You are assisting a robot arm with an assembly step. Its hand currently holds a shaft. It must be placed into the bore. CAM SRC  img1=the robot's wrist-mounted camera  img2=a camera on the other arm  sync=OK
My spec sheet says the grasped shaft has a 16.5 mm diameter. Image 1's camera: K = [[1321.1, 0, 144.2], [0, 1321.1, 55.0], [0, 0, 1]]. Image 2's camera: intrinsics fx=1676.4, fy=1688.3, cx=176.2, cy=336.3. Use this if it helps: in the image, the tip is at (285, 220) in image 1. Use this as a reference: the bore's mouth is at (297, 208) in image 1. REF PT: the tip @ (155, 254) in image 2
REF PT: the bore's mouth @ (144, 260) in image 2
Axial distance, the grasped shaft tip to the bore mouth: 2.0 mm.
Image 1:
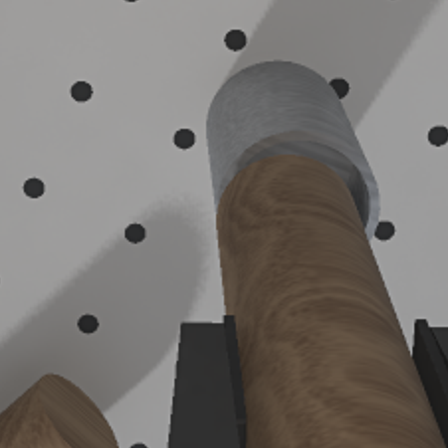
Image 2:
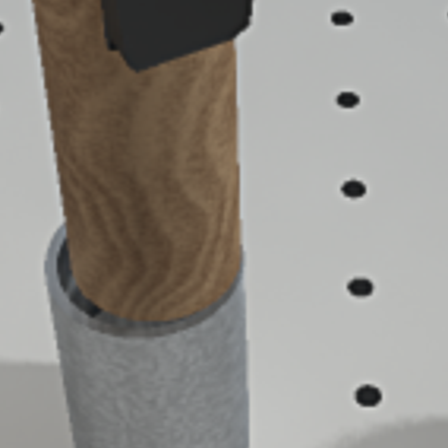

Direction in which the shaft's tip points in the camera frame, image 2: [0.05, 0.63, 0.78]
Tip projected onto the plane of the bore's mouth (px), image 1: (284, 213)
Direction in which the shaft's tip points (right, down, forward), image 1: [0.01, -0.28, 0.96]
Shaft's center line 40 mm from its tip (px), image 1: (327, 398)
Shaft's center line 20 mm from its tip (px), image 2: (142, 101)
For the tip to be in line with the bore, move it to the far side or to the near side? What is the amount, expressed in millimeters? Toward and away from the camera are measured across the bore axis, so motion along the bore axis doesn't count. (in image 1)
0 mm
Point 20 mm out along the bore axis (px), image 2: (128, 109)
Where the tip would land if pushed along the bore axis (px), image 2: (157, 268)
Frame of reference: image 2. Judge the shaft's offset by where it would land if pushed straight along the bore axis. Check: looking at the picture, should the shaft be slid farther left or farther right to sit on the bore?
Farther left
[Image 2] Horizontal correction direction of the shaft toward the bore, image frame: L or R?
L
